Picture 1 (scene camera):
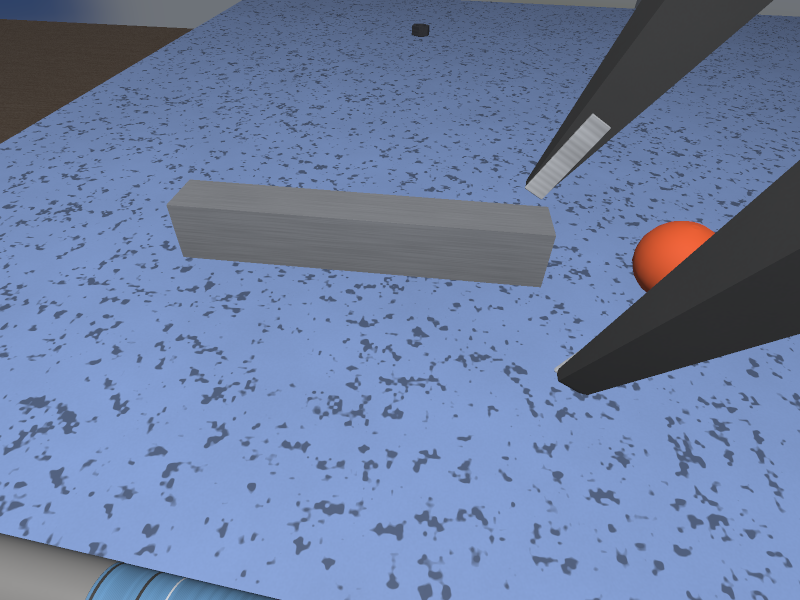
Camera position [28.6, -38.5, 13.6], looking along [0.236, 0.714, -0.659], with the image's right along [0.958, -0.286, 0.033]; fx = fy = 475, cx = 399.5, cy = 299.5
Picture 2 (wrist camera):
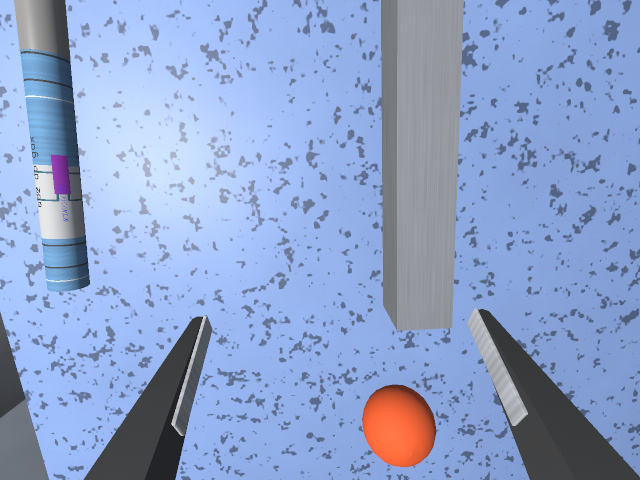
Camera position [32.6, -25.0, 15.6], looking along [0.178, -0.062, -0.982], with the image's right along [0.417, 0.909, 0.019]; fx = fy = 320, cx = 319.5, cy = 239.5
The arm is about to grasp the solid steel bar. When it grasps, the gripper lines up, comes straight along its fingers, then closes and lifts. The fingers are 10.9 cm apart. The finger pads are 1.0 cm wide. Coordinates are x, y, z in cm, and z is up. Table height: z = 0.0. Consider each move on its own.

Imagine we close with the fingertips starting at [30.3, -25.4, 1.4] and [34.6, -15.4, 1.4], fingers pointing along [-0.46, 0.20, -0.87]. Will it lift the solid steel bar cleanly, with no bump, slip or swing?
Yes

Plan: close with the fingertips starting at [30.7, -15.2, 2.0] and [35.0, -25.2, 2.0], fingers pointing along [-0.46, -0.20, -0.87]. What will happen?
It slips out of the fingers as they lift.

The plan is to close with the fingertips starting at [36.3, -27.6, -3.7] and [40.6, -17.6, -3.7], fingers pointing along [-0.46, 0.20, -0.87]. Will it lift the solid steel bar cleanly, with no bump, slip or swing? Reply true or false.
false

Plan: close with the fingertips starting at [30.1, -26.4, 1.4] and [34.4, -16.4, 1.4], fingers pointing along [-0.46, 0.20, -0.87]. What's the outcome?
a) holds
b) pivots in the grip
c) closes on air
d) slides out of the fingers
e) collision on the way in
a

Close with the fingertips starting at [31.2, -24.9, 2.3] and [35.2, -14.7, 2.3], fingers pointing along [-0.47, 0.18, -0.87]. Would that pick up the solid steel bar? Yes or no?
Yes

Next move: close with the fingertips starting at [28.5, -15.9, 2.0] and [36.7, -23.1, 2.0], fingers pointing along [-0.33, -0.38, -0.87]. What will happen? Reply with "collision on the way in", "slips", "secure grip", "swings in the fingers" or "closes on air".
collision on the way in

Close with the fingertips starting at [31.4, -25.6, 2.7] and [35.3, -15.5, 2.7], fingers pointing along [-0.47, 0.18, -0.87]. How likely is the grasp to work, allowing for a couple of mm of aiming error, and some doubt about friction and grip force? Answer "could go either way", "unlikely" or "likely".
could go either way

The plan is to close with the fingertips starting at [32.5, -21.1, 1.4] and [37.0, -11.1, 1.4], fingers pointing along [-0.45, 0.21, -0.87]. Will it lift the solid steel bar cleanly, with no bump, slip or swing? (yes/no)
no

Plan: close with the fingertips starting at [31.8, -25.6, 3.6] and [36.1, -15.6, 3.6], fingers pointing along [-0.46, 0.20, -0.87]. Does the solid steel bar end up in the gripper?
No

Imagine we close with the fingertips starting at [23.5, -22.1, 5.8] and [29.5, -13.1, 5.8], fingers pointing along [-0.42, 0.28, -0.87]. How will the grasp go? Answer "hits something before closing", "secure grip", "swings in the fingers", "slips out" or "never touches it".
never touches it
